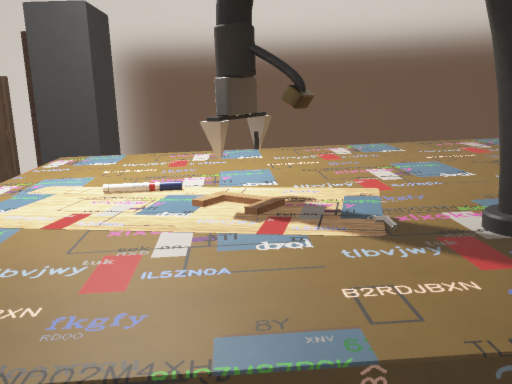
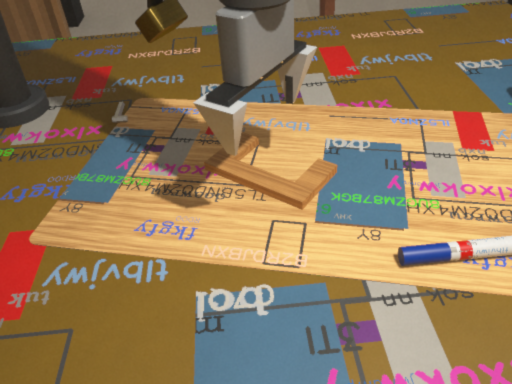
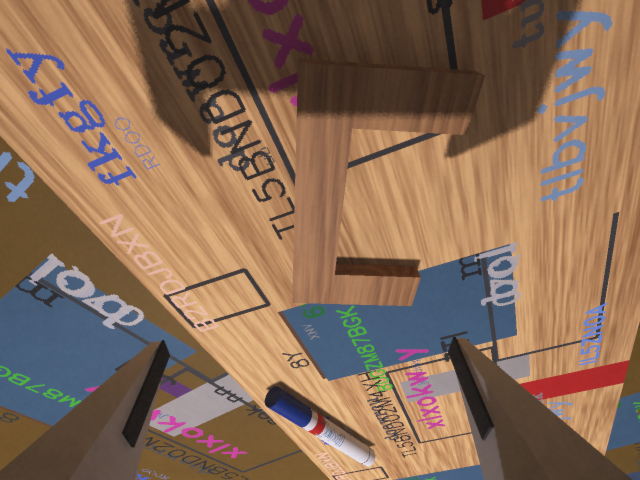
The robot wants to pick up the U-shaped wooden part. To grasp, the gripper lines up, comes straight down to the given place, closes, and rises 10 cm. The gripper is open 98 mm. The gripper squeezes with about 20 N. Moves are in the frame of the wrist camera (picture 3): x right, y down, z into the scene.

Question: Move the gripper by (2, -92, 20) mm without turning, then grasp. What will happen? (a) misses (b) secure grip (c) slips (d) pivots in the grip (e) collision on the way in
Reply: e

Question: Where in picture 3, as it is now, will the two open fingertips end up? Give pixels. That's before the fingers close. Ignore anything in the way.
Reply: (195, 103) and (436, 105)

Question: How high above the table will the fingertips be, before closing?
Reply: 7 mm
